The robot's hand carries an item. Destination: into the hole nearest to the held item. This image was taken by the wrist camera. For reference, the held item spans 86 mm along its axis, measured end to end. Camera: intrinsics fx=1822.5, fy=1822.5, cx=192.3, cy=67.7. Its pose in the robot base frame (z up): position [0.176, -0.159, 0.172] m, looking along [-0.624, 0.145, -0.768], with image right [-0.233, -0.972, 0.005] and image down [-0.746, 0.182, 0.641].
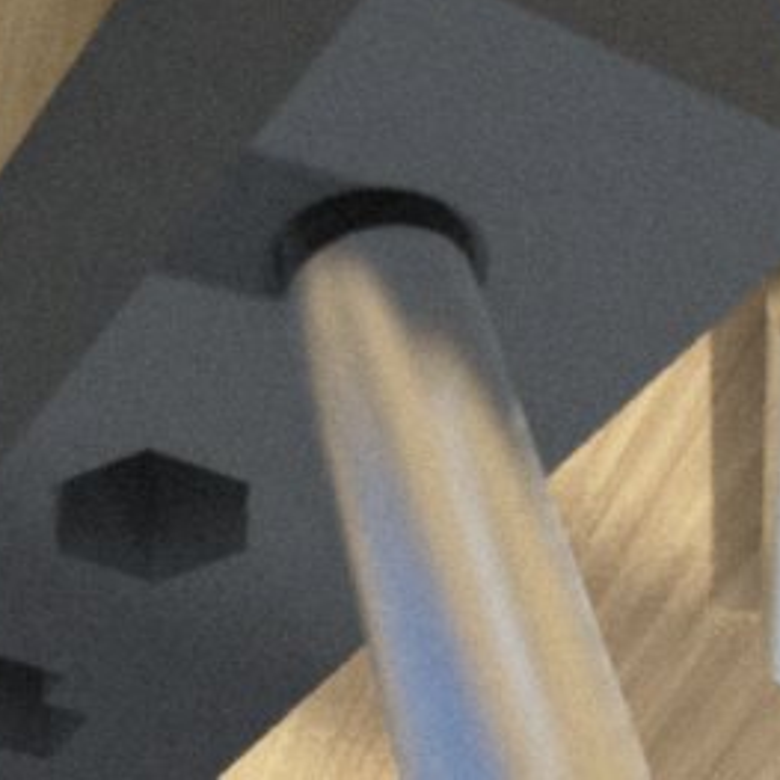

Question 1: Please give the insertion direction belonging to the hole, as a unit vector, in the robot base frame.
[0.00, 0.00, -1.00]
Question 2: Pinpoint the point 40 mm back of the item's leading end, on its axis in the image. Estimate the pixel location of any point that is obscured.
[488, 663]
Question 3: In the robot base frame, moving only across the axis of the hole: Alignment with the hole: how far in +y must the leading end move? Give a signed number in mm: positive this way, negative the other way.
0
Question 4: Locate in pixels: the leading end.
[373, 279]
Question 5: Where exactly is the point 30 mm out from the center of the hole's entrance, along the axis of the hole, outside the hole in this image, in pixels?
[404, 538]
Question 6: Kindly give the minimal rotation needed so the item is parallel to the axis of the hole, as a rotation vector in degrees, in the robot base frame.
[-8, 2, 0]
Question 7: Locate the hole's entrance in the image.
[374, 268]
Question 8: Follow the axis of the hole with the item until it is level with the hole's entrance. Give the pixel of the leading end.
[371, 258]
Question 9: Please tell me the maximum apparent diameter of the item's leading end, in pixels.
144 px
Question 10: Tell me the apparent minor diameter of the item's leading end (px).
96 px
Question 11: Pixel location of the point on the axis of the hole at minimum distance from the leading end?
[376, 289]
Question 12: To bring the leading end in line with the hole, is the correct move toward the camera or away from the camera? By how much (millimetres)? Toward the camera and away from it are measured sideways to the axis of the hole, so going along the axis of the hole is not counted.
away, 1 mm
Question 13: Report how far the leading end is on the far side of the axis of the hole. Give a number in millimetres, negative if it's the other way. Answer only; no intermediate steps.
-1
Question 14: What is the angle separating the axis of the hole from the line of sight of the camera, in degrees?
46°
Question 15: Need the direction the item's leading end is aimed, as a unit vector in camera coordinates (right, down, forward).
[-0.14, -0.64, 0.76]
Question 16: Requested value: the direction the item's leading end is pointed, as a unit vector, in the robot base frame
[0.03, 0.13, -0.99]
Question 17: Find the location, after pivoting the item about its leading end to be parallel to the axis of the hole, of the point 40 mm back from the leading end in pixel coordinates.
[417, 667]
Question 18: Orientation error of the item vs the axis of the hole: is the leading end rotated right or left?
left
